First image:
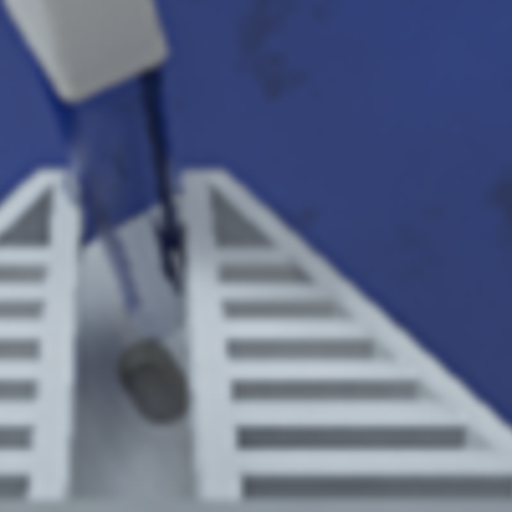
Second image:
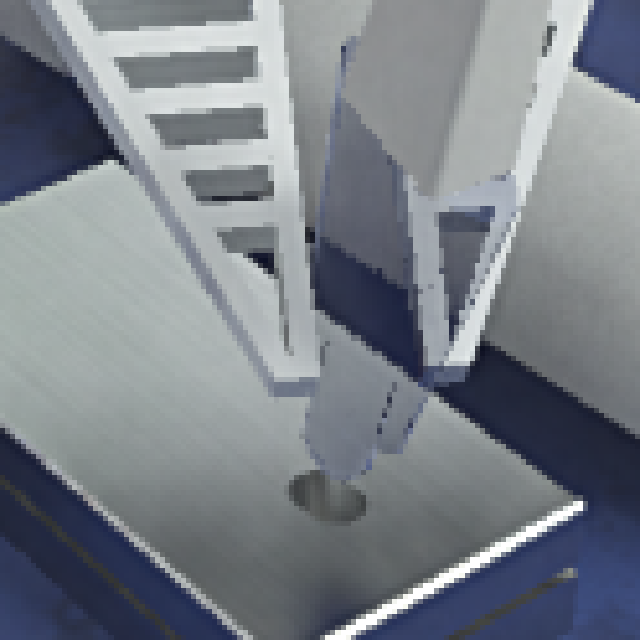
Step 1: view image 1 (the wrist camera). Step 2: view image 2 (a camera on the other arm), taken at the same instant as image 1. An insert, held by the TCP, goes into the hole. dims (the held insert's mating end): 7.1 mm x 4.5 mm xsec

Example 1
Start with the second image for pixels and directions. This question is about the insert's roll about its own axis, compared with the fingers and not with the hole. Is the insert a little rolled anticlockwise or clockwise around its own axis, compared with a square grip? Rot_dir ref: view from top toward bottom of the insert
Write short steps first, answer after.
Across its bottom, its midline runs from [316, 432] to [351, 479]
Square in the fingers, that would run from [329, 430] to [338, 482]
So it's rolled about 25° anticlockwise
=> anticlockwise

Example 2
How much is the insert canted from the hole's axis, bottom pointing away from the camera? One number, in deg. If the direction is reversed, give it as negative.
13

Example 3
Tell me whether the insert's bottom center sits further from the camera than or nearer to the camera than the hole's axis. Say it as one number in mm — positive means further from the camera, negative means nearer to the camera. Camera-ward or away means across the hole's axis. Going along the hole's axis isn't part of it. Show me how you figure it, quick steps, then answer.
The second image: bottom at [333, 455], hole at [327, 497]
The first image: bottom at [155, 313], hole at [154, 382]
Let g be the gap along the axis, d the offset away from the second image's camera, and s the offset to the right in the second image
s ≈ 0.5 mm
In the second image it looks 3.4 mm out along the axis: 0.77 g + 0.64 d = 3.4
In the first image it looks 5.7 mm out along the axis: 0.28 g - 0.96 d + 0.08 s = 5.7
Solving: g = 7.5 mm, d = -3.7 mm
=> -3.7

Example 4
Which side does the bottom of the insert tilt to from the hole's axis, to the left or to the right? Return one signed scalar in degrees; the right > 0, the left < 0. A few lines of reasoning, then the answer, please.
Bottom at [333, 455]
30 mm back along its center line: [406, 202]
If it were straight, that would be at [334, 139]
The difference has a component of 71.6 px to the right
At about 13.54 px/mm, that's 71.6 / 13.54 = 5.3 mm
Its top leans asin(5.3 / 30) = 10° that way, so its bottom points to the left
=> -10

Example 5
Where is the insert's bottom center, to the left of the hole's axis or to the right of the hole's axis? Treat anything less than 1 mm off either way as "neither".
neither
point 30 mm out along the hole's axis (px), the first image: [159, 264]
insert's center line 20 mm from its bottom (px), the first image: [121, 174]
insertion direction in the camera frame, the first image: [0.01, 0.55, 0.84]
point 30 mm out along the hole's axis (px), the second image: [327, 199]
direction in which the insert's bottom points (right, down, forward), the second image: [-0.16, 0.51, 0.85]
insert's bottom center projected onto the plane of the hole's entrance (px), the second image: [333, 524]
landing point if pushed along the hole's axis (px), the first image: [154, 341]
